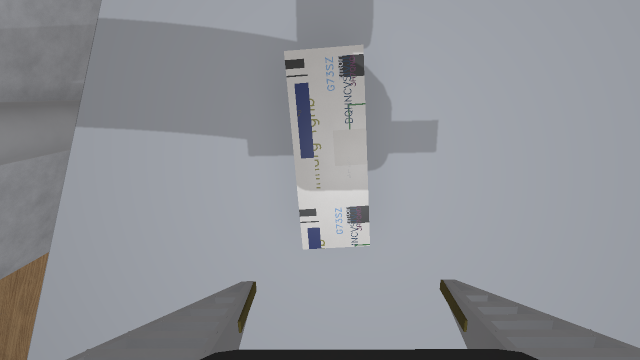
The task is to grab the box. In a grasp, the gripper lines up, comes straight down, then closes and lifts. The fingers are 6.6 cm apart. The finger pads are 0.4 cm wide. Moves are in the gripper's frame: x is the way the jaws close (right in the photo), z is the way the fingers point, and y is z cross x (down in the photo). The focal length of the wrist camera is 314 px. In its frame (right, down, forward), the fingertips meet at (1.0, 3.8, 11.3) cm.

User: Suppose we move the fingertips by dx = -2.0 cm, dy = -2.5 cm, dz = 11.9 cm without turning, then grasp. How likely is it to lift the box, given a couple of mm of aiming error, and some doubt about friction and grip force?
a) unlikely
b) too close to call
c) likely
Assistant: a

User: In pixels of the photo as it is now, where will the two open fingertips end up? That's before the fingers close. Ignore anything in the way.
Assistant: (262, 155) and (355, 153)

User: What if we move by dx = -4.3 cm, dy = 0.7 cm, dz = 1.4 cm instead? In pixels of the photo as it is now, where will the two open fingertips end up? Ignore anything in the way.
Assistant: (161, 282) and (320, 281)

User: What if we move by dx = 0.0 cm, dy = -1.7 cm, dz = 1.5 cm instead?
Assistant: (261, 225) and (429, 222)
